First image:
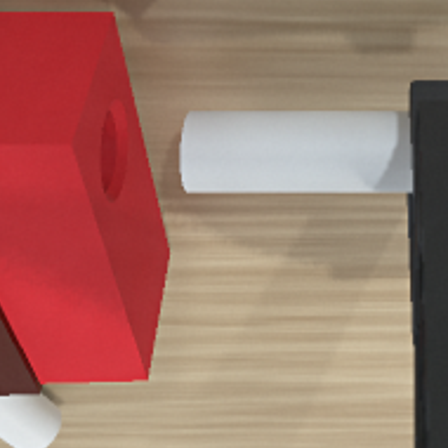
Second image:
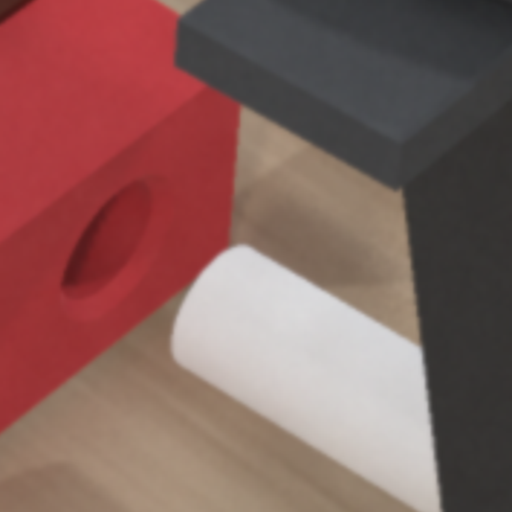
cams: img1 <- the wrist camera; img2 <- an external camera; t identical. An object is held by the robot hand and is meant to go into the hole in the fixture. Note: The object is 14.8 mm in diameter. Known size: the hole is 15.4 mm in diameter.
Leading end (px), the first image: [190, 150]
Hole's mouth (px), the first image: [115, 150]
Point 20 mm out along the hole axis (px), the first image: [223, 148]
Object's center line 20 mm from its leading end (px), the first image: [297, 150]
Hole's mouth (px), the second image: [117, 248]
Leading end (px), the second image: [215, 306]
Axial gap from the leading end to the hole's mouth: 13.9 mm
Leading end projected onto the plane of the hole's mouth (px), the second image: [120, 241]
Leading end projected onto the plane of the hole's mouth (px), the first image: [113, 151]

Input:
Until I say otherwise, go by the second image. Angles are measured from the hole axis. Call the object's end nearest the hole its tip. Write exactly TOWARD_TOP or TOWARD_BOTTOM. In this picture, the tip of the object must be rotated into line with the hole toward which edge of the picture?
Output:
TOWARD_TOP

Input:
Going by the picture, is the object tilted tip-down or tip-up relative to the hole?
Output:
tip-down

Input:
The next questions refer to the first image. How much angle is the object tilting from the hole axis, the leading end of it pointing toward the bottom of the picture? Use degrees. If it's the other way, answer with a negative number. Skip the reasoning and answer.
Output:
-1

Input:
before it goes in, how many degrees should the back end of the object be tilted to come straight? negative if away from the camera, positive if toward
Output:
-3°

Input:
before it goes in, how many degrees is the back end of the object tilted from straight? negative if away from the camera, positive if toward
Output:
+3°
